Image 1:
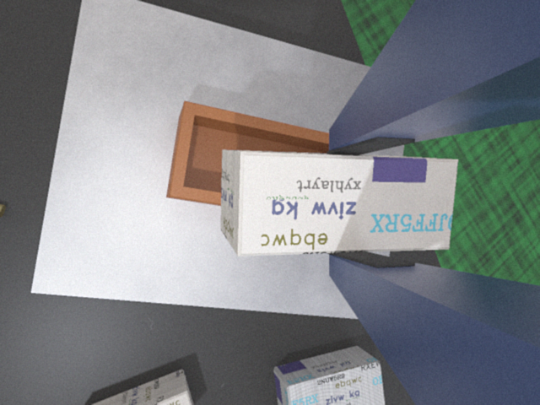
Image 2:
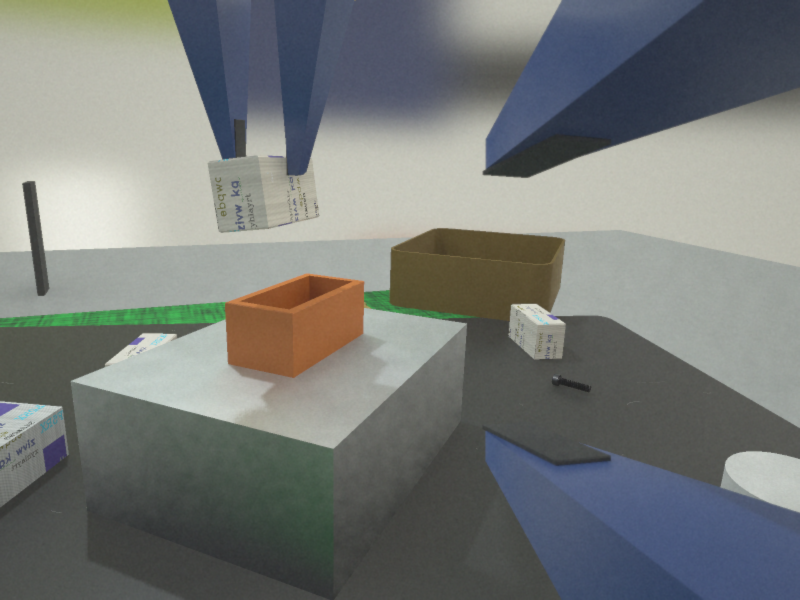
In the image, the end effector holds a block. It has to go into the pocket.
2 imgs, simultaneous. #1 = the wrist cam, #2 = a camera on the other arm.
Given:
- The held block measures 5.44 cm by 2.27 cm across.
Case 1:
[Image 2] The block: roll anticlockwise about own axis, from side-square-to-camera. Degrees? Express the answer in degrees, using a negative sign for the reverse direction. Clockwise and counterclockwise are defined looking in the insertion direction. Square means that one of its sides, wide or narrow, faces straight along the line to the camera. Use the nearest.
-26.8
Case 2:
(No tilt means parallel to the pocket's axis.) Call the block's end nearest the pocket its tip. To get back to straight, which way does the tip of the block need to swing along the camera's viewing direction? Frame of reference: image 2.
Away from the camera
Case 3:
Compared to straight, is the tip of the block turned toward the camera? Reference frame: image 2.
Yes
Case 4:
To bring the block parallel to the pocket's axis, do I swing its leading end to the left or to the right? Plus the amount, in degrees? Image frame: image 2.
Left, 6.7°
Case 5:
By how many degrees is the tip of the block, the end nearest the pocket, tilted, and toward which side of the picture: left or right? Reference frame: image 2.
6.7° to the right
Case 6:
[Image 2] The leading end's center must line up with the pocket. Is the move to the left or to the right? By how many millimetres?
Right, 11.5 mm
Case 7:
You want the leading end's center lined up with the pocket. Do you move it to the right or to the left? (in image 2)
Right
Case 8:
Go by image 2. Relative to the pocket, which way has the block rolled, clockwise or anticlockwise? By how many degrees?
Anticlockwise, 8.8°
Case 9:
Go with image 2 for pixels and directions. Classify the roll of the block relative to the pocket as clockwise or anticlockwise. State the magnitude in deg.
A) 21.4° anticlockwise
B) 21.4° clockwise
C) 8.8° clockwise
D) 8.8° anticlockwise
D
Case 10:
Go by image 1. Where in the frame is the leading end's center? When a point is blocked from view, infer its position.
[311, 191]
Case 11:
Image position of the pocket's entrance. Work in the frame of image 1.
[266, 165]
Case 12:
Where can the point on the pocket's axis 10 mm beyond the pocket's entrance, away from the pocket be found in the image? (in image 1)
[274, 162]
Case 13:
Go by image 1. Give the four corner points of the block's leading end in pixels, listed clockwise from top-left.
[224, 152], [392, 158], [386, 224], [222, 226]
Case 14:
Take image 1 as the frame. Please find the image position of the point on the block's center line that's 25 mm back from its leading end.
[348, 203]
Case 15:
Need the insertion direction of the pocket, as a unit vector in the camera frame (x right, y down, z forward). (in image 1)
[-0.29, 0.00, 0.96]
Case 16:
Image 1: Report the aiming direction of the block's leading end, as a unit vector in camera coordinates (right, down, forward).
[-0.26, -0.14, 0.96]
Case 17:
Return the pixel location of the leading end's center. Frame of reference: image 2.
[273, 224]
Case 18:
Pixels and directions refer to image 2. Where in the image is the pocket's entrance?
[300, 290]
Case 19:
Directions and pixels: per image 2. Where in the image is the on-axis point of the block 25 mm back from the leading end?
[265, 168]
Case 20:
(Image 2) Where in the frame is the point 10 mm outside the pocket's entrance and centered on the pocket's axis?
[300, 269]
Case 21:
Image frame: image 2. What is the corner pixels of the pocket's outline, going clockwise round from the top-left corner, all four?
[239, 301], [309, 275], [353, 281], [289, 309]
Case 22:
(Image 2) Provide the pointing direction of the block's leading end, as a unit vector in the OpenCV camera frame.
[0.10, 0.97, 0.20]
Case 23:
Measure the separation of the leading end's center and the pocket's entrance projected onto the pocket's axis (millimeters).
31.1 mm
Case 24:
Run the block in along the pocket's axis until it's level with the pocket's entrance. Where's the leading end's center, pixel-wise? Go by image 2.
[275, 291]
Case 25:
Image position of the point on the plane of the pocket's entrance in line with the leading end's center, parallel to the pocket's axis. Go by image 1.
[279, 193]
